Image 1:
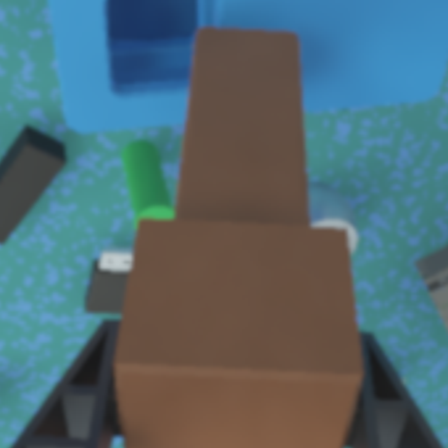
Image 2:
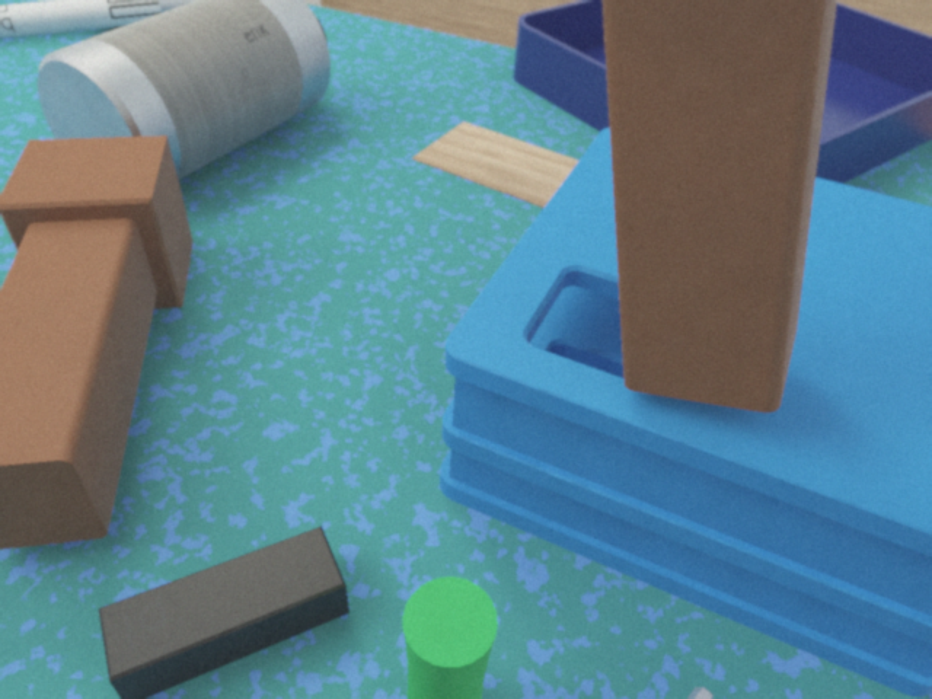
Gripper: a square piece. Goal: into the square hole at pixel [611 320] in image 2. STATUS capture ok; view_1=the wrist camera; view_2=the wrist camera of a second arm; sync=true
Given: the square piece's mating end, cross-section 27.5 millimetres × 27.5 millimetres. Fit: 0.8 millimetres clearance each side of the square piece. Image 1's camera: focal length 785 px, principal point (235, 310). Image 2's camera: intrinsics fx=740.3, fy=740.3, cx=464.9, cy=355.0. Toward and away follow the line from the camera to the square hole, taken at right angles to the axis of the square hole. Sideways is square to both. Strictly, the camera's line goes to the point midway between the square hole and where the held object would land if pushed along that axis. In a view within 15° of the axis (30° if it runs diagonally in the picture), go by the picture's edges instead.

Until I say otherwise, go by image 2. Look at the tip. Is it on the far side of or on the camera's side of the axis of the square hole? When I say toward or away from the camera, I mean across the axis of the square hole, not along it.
Camera's side

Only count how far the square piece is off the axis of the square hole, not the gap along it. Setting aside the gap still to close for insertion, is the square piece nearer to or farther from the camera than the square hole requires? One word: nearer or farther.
nearer

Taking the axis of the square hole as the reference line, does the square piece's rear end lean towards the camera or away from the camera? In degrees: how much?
1 degree away

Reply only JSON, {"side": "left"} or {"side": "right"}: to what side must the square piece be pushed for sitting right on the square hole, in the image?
{"side": "left"}

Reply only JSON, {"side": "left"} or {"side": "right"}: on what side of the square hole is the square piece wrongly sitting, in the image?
{"side": "right"}
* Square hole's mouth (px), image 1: (164, 44)
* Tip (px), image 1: (245, 76)
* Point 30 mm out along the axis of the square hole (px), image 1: (184, 107)
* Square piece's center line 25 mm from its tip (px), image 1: (243, 128)
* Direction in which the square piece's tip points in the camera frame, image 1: [0.03, -0.73, 0.68]
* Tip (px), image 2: (711, 355)
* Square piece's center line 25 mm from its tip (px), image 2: (715, 240)
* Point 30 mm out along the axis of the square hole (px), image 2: (642, 198)
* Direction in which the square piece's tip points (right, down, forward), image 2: [0.17, 0.78, 0.60]
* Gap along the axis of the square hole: 0.0062 m
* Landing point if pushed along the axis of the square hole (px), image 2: (702, 377)
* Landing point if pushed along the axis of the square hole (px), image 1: (240, 64)
